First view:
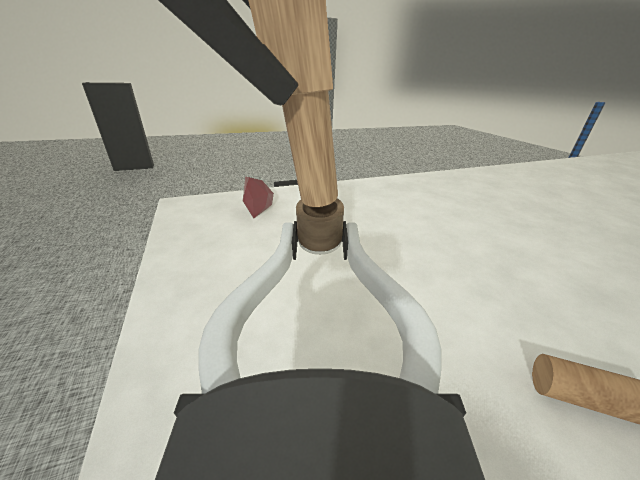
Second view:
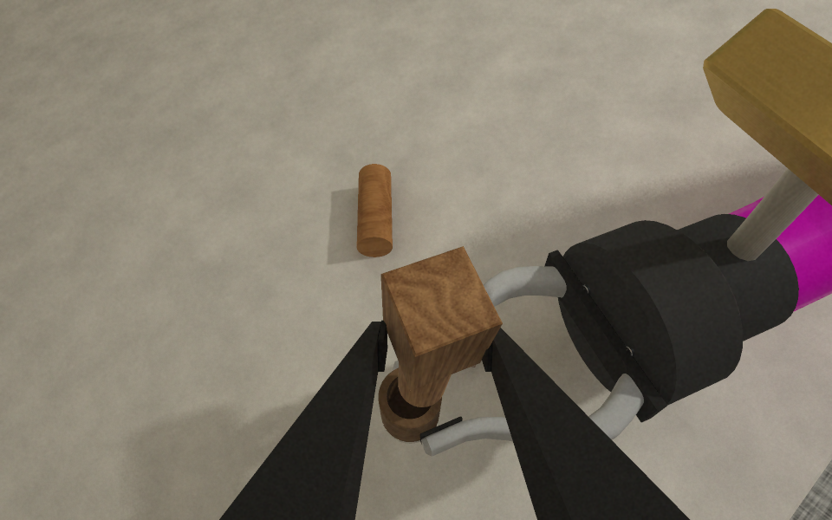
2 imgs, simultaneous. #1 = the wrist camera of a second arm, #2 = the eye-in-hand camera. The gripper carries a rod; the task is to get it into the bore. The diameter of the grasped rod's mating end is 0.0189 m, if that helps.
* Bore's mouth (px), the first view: (319, 206)
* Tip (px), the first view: (319, 195)
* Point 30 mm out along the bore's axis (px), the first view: (319, 154)
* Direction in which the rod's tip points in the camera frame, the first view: [0.12, 0.73, 0.67]
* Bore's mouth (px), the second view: (410, 395)
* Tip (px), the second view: (421, 382)
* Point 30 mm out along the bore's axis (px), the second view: (410, 367)
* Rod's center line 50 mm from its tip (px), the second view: (430, 342)
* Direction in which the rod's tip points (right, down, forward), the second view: [-0.04, 0.47, 0.88]
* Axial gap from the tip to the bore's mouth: 10.3 mm
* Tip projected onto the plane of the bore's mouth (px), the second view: (421, 391)
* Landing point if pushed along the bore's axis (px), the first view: (319, 212)
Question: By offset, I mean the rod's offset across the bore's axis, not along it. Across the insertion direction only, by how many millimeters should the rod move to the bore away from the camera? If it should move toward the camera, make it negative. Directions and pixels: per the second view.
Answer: -1.7 mm
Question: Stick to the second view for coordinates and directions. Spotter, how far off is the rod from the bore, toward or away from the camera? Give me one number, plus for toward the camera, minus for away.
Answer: -1.7 mm
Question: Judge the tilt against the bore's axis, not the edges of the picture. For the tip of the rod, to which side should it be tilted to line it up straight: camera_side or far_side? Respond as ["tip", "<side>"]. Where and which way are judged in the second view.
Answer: ["tip", "camera_side"]
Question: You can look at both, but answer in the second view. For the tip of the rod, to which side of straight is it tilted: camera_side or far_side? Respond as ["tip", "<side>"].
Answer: ["tip", "far_side"]
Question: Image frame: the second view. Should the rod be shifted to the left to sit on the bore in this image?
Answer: Yes
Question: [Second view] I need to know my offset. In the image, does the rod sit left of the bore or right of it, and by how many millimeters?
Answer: Right of it, 4.6 mm
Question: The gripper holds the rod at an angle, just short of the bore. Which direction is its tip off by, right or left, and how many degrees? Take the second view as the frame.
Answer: Left, 2 degrees
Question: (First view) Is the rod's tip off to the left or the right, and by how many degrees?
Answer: The right, 7°
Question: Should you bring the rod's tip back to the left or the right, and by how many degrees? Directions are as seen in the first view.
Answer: The left, 7°
